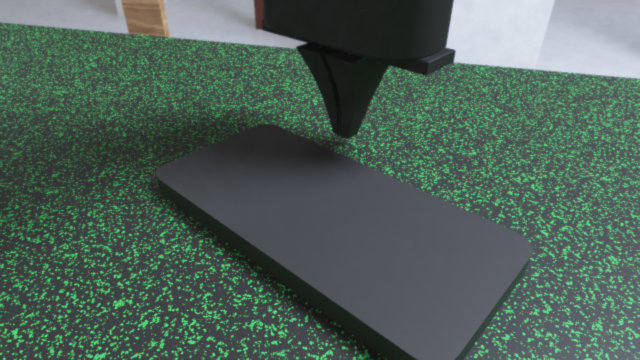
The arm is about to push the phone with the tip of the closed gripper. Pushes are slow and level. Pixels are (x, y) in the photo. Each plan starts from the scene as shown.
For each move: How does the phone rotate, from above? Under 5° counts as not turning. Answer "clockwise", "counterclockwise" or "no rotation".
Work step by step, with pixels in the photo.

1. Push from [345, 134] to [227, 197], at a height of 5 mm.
Center of mass: [322, 212]
Looking along the push, its line passes 38 mm right of the center of mass.
Pushing on the right turns it counterclockwise.
Answer: counterclockwise

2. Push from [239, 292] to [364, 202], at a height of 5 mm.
Center of mass: [322, 212]
Looking along the push, its line passes 9 mm right of the center of mass.
Pushing on the right turns it counterclockwise.
Answer: counterclockwise

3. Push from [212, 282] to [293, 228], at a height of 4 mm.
Center of mass: [322, 212]
Looking along the push, its line passes 2 mm left of the center of mass.
That leaves almost no lever to turn it.
Answer: no rotation

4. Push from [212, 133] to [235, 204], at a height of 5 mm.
Center of mass: [322, 212]
Looking along the push, its line passes 34 mm right of the center of mass.
Pushing on the right turns it counterclockwise.
Answer: counterclockwise

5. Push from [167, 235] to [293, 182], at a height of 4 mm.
Center of mass: [322, 212]
Looking along the push, its line passes 27 mm left of the center of mass.
Pushing on the left turns it clockwise.
Answer: clockwise

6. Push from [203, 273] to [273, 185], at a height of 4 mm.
Center of mass: [322, 212]
Looking along the push, its line passes 29 mm left of the center of mass.
Pushing on the left turns it clockwise.
Answer: clockwise

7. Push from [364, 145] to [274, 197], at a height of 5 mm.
Center of mass: [322, 212]
Looking along the push, its line passes 23 mm right of the center of mass.
Pushing on the right turns it counterclockwise.
Answer: counterclockwise
